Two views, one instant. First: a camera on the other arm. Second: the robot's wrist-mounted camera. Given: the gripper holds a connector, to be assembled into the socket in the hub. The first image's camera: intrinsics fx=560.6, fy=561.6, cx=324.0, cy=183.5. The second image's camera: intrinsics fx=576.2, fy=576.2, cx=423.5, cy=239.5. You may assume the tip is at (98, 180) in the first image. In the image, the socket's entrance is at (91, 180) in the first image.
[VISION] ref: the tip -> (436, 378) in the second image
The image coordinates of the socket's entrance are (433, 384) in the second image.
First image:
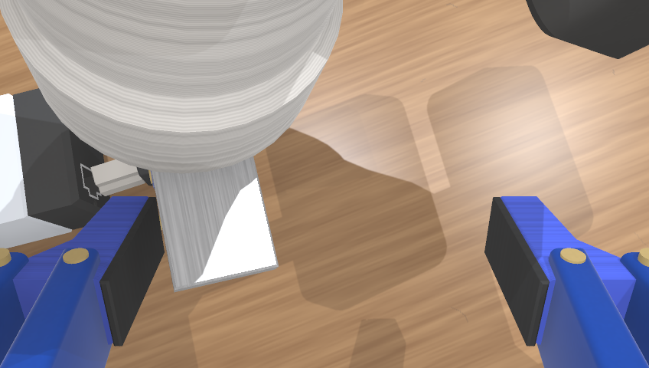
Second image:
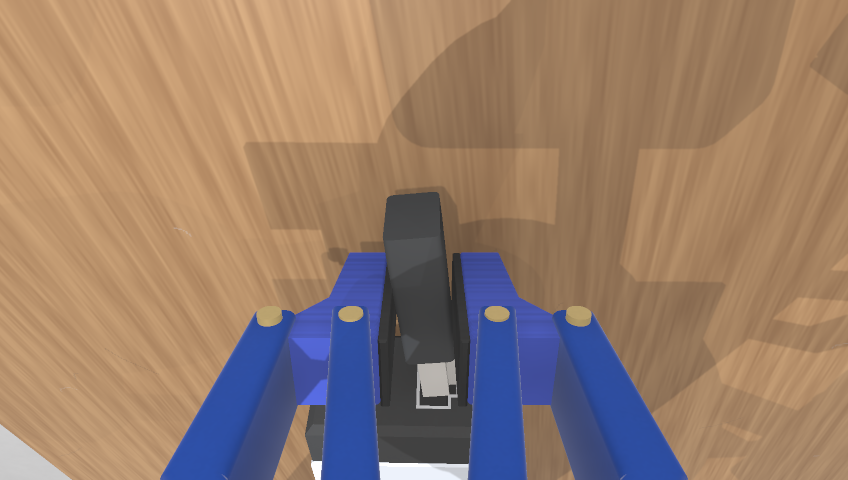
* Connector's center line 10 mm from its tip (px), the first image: (126, 171)
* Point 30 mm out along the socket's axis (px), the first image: (174, 159)
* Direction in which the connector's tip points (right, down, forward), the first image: [-0.94, 0.32, -0.15]
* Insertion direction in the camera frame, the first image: [-0.97, 0.25, -0.01]
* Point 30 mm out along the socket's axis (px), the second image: (435, 312)
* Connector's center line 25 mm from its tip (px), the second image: (425, 309)
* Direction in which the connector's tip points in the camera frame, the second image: [0.11, 0.79, 0.61]
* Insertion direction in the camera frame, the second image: [0.00, 0.72, 0.70]
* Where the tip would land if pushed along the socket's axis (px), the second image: (435, 382)
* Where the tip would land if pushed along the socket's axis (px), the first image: (92, 182)
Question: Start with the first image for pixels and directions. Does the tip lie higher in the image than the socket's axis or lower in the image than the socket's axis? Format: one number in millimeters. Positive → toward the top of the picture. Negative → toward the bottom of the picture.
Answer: -0.7
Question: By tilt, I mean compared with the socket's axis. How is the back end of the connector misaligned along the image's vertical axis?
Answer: Tilted up
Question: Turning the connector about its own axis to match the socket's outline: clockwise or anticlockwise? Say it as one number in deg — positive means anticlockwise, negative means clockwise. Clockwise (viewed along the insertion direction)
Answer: -1
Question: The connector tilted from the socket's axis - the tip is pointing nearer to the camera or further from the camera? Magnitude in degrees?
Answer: 8° nearer
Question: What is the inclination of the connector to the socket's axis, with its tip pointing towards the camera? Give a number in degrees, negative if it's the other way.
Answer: 8
